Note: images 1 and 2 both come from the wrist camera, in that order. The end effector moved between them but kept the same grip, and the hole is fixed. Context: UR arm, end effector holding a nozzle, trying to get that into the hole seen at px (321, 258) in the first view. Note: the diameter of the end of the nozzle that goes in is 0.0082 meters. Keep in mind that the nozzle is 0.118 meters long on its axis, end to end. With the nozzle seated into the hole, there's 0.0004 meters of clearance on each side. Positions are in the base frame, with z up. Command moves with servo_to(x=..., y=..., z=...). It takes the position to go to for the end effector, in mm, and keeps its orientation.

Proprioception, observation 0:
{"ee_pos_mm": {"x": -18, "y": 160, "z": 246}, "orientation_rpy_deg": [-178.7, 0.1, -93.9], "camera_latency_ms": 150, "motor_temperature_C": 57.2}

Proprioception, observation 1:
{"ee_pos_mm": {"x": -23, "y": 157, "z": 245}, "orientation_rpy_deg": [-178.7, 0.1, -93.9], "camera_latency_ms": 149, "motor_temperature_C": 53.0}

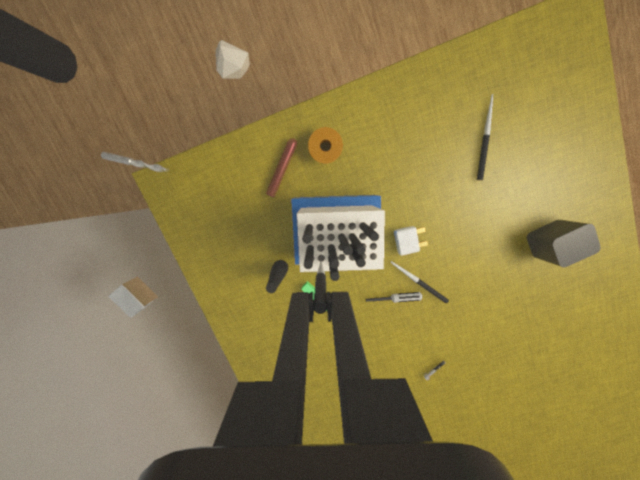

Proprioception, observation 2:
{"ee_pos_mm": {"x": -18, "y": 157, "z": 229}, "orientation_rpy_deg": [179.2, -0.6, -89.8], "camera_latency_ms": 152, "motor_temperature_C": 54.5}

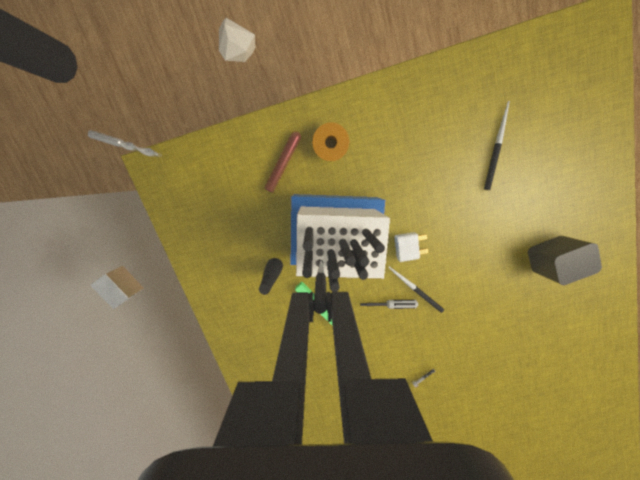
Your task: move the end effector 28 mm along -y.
servo_to(x=-18, y=129, z=229)

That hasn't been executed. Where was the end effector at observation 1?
{"x": -23, "y": 157, "z": 245}
